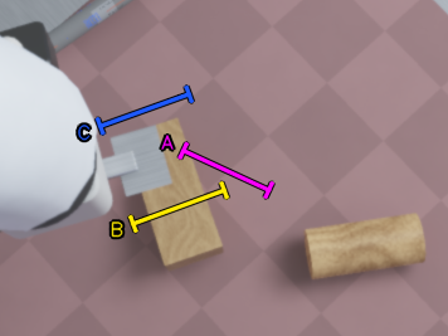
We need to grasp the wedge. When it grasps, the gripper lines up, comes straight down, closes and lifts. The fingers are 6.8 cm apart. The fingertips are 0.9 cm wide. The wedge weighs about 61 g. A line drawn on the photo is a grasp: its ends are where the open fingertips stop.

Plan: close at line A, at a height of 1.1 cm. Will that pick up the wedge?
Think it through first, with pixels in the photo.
Open fingertips: [183, 150] and [268, 190]
Way in: a finger hits the wedge at [180, 154].
Answer: No
